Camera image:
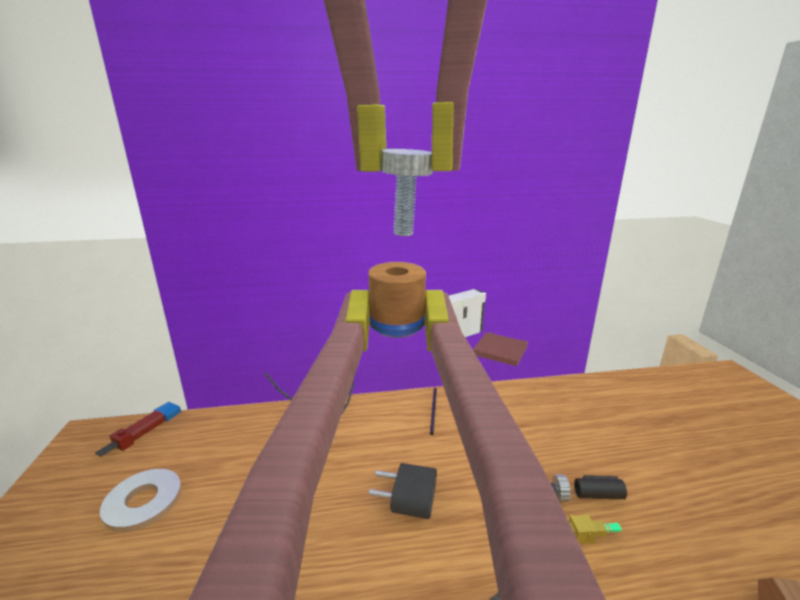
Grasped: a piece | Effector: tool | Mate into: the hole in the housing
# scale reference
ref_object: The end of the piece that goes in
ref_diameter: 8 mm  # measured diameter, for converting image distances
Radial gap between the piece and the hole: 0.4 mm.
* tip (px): [403, 233]
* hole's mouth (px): [397, 271]
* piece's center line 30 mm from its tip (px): [407, 153]
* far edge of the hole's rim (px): [397, 267]
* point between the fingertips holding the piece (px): [408, 169]
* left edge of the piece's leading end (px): [393, 232]
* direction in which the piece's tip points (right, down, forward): [-0.05, 0.91, 0.41]
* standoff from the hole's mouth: 11.8 mm
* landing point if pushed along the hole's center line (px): [403, 261]
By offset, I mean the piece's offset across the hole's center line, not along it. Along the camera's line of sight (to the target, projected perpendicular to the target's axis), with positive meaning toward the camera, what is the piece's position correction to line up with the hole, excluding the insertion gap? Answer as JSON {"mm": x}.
{"mm": 10.9}
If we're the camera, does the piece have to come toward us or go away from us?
toward us
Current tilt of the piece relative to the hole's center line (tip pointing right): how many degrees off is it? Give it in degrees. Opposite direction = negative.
-3
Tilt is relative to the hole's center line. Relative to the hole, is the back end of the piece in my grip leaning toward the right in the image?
Yes
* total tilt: 3°
